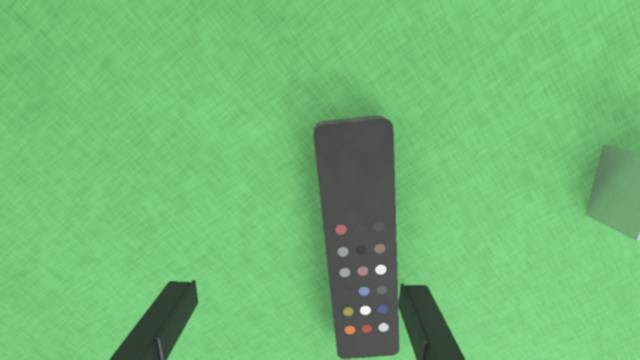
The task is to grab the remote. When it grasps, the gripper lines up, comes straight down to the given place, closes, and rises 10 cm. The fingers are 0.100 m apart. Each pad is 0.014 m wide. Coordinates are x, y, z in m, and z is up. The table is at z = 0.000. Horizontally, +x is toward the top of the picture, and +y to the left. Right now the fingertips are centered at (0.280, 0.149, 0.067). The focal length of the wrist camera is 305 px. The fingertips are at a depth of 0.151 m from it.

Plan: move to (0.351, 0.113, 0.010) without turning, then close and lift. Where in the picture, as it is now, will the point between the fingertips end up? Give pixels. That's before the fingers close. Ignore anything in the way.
(361, 131)

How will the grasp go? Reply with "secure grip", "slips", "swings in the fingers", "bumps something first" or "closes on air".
secure grip
